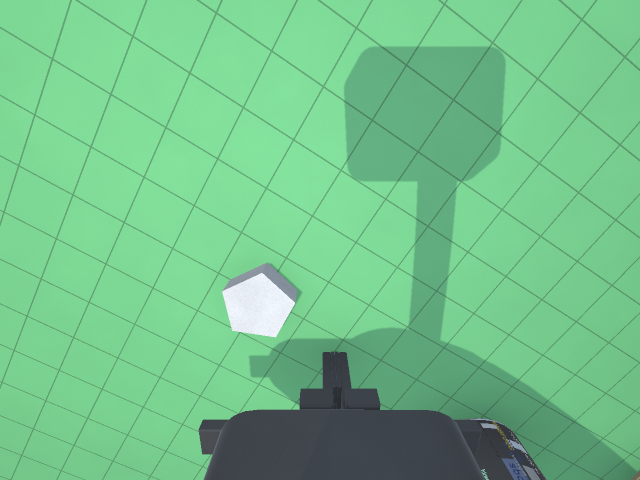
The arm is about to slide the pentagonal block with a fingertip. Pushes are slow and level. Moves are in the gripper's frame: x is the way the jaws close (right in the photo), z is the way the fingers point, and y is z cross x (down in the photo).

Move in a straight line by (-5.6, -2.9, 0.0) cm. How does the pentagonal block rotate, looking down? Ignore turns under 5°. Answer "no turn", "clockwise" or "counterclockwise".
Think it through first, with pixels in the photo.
The push goes from (334, 363) to (239, 321).
In the photo, it goes mostly left.
The center of mass is at (260, 300).
The push's line passes below the center of mass.
Pushing left, below the center of mass, turns it clockwise.
Answer: clockwise
